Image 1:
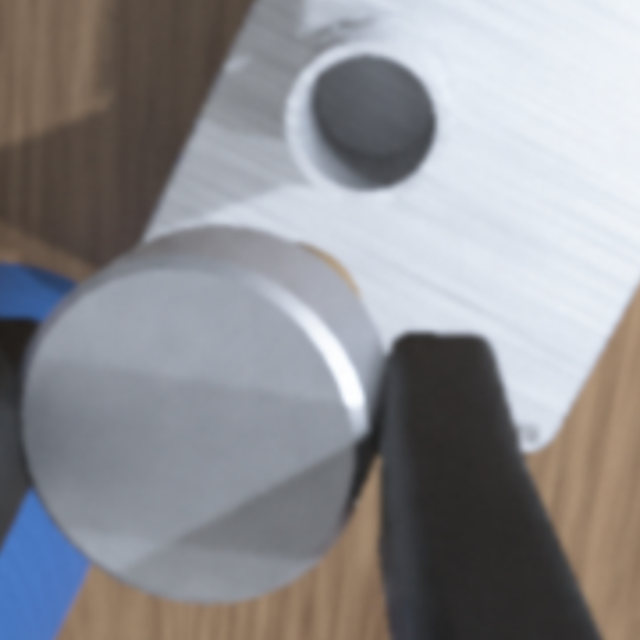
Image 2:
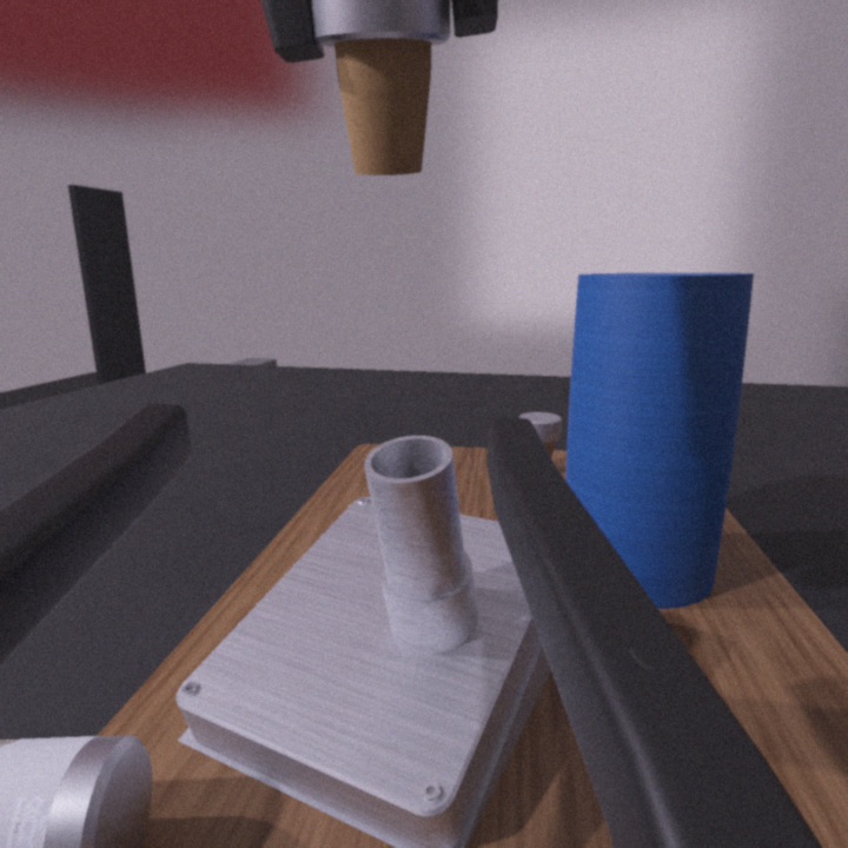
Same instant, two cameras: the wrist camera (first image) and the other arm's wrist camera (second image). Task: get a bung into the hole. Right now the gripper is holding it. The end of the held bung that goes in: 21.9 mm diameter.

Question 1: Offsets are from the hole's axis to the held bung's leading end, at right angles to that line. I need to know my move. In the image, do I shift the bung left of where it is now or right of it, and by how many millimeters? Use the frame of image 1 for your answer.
Right of it, 5 mm

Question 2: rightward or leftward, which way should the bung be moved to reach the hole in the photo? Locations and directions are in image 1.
rightward

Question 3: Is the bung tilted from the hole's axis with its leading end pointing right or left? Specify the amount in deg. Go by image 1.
6° right

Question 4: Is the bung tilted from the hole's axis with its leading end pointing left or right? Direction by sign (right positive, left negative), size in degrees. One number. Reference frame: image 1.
6

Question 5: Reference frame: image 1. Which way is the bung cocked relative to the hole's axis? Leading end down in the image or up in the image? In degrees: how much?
1° down

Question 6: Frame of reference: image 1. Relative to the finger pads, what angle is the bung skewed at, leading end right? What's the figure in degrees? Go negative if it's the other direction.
6

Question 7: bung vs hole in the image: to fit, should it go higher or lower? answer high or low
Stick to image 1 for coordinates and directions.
high

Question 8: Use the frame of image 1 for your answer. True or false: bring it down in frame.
False
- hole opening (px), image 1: (367, 123)
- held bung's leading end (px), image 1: (288, 315)
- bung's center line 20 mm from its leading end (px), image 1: (246, 364)
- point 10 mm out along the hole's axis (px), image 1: (364, 131)
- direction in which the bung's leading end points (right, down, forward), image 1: [0.12, -0.26, 0.96]
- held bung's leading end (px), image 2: (388, 171)
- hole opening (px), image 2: (408, 457)
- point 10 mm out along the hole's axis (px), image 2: (403, 427)
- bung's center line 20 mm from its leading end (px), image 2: (384, 79)
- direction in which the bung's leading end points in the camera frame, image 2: [0.02, 0.88, 0.48]
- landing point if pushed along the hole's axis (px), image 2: (425, 436)
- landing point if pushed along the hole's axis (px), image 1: (334, 196)

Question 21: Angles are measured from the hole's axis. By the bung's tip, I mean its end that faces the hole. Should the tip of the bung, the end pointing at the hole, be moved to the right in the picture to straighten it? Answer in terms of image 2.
Yes
